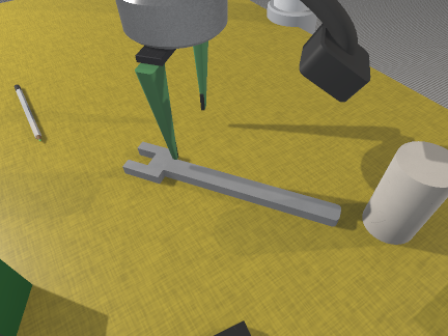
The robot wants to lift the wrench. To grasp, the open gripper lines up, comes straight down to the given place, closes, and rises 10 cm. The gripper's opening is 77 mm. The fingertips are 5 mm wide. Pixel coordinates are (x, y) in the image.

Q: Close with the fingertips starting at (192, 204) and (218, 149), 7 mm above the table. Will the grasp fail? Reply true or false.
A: false
